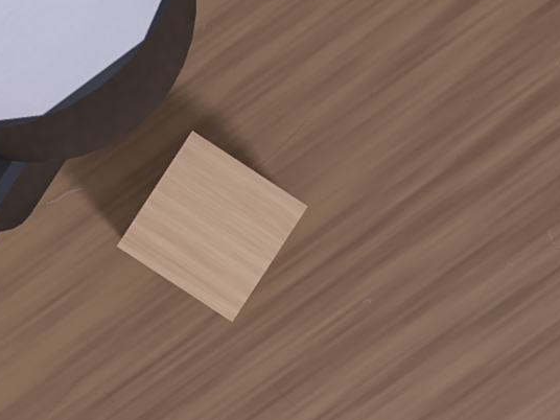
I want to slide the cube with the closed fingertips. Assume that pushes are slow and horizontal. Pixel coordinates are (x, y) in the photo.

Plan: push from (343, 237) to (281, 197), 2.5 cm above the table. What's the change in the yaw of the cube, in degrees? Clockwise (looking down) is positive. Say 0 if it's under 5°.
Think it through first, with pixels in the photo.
In the photo, it goes mostly left.
The center of mass is at (211, 226).
The push's line passes above the center of mass.
Pushing left, above the center of mass, turns it counterclockwise.
Answer: -11
